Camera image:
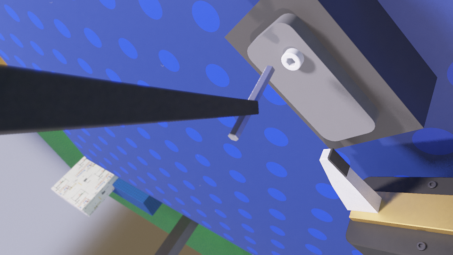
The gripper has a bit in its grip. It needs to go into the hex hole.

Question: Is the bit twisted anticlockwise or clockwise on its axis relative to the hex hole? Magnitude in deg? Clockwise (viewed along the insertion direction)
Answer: Unclear from this view: somewhere between 25° clockwise and 6° anticlockwise. A closer look or another angle would help.
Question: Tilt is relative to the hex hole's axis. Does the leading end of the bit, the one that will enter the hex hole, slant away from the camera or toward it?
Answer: toward
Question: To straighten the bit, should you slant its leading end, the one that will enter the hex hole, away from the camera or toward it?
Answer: away
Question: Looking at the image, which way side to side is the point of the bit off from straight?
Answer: Left
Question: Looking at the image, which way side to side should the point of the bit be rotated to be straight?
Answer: Right
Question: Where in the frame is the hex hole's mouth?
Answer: (290, 62)
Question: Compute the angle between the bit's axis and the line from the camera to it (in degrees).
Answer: 49°
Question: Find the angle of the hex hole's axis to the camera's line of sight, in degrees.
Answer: 43°
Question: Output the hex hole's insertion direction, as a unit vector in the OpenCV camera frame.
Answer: [0.52, -0.68, 0.51]
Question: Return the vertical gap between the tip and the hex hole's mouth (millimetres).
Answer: 12 mm
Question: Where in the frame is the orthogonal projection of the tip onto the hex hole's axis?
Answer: (279, 77)
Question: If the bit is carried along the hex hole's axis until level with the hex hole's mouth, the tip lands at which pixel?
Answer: (281, 53)
